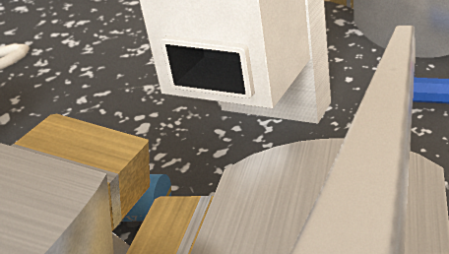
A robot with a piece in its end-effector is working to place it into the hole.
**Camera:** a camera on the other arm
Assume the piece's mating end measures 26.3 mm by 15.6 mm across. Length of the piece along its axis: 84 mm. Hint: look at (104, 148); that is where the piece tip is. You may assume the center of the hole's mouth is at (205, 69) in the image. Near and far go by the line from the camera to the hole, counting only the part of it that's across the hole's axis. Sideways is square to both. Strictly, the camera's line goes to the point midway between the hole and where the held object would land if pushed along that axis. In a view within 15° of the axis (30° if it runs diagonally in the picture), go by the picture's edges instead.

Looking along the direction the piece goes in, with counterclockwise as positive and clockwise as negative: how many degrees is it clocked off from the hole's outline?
-11.1°

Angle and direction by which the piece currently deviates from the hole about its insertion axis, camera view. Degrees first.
11.1° clockwise

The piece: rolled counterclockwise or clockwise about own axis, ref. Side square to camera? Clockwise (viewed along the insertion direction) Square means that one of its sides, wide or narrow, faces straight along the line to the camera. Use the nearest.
counterclockwise

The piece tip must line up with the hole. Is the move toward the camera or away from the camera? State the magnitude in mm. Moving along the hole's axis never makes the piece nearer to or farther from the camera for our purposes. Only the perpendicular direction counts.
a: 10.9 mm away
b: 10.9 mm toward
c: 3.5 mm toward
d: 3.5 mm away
d

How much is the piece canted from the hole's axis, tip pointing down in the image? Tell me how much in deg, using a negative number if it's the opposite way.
-1.4

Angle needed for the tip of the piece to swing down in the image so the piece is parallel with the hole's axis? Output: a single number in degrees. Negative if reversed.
1.4

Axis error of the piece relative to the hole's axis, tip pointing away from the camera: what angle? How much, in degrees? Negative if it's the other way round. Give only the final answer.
1.5
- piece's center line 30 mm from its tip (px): (13, 236)
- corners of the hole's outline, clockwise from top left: (164, 43), (239, 52), (246, 94), (174, 85)
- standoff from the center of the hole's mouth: 49.0 mm
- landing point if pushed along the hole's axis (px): (203, 57)
